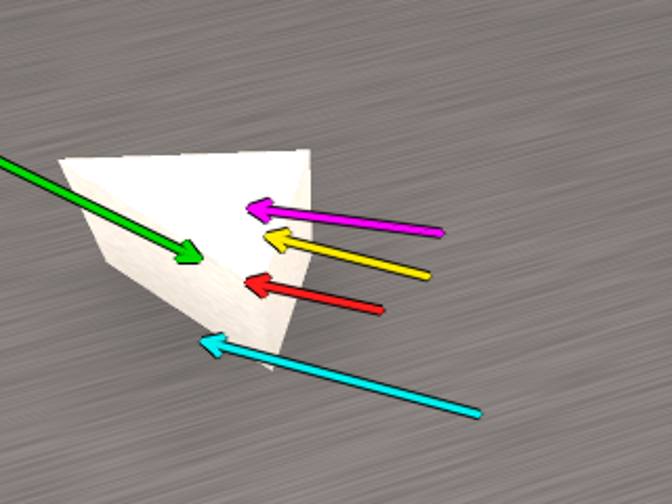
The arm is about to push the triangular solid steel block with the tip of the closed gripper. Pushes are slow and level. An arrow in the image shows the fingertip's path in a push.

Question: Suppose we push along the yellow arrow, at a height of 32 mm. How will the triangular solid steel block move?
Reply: It slides along with almost no turn.
